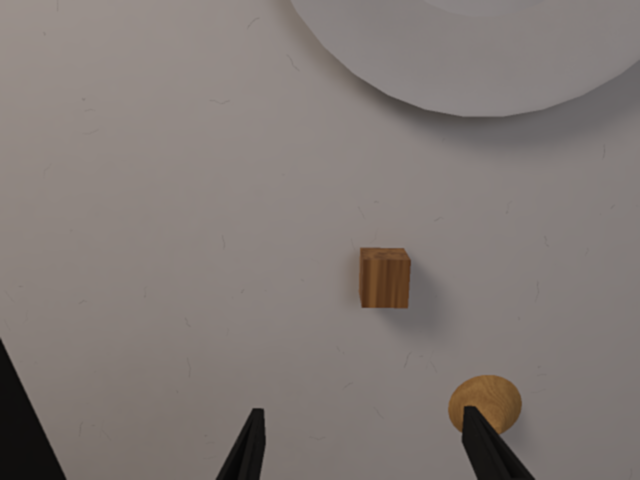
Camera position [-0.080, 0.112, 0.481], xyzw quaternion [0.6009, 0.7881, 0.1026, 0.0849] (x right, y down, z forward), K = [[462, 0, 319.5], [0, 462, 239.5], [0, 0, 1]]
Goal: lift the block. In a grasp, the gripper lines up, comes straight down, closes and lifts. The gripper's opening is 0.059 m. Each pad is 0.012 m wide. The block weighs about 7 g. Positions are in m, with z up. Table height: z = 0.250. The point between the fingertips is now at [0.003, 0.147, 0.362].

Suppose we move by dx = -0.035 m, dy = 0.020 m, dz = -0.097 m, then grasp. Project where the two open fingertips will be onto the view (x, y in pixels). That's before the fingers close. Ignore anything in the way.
[347, 245] and [469, 243]

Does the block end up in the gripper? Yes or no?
No

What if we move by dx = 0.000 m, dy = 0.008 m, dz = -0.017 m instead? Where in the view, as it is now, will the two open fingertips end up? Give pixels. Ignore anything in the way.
[295, 398] and [470, 396]

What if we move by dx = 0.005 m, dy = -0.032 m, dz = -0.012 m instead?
[170, 391] and [352, 389]

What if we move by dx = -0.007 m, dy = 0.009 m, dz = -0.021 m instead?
[304, 374] and [478, 372]

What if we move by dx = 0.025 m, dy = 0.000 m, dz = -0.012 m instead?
[252, 462] and [426, 461]

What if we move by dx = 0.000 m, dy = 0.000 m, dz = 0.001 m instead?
[265, 426] and [462, 424]

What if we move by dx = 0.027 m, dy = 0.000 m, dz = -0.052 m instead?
[266, 398] and [405, 396]

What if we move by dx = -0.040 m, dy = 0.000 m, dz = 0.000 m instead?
[298, 307] and [512, 304]
